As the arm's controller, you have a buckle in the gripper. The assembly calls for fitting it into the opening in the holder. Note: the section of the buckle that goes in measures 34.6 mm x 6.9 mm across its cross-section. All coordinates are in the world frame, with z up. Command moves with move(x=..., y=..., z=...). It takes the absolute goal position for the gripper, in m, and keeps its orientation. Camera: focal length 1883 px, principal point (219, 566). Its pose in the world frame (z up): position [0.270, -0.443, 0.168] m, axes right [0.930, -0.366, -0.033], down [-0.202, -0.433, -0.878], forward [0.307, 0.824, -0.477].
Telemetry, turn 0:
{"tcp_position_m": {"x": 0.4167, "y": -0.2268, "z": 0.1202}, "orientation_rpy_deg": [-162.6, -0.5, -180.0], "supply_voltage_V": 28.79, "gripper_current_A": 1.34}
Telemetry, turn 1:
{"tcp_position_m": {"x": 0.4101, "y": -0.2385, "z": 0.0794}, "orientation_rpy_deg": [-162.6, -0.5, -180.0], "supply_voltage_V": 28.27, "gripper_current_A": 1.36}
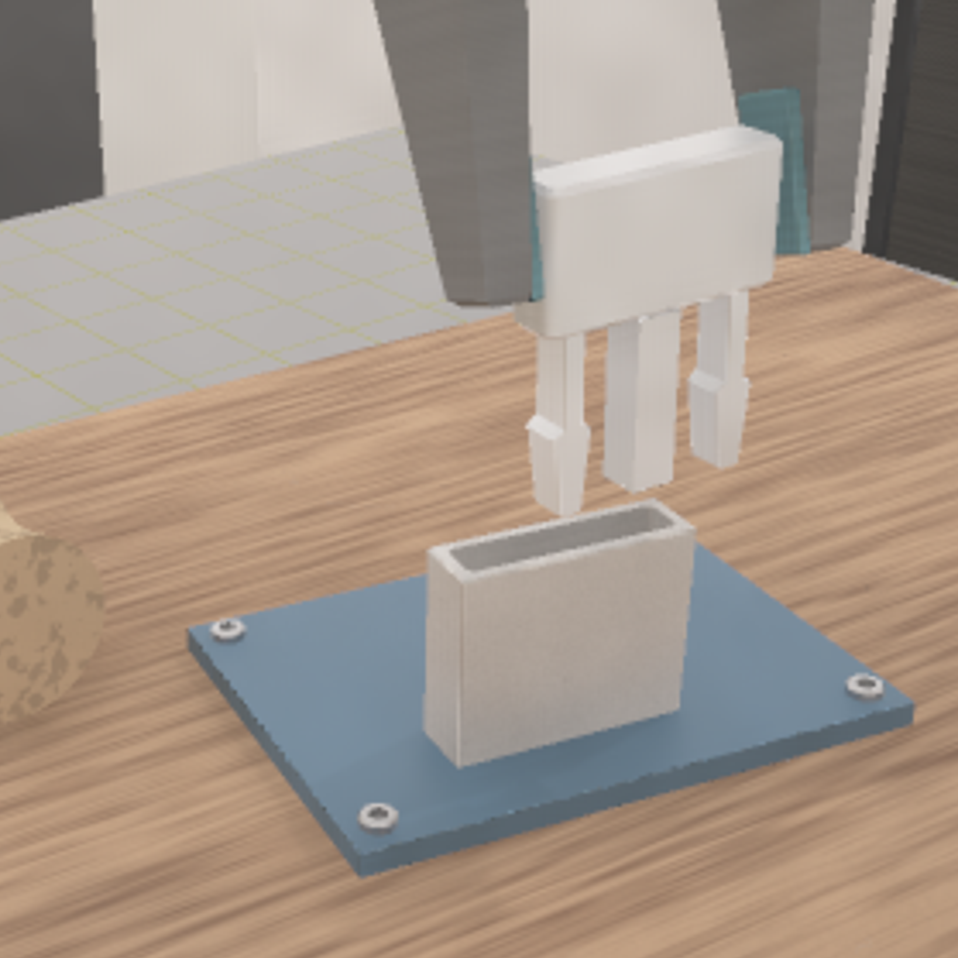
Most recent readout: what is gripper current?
1.36 A

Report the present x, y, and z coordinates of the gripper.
{"x": 0.4101, "y": -0.2385, "z": 0.0794}

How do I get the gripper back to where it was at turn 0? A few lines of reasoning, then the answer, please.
Now at {"x": 0.4101, "y": -0.2385, "z": 0.0794}
Move by {"x": 0.0066, "y": 0.0117, "z": 0.0408}
x: 0.4101 + 0.0066 = 0.4167
y: -0.2385 + 0.0117 = -0.2268
z: 0.0794 + 0.0408 = 0.1202
Final answer: move(x=0.4167, y=-0.2268, z=0.1202)

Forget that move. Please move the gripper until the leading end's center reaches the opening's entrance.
move(x=0.4034, y=-0.2305, z=0.0679)
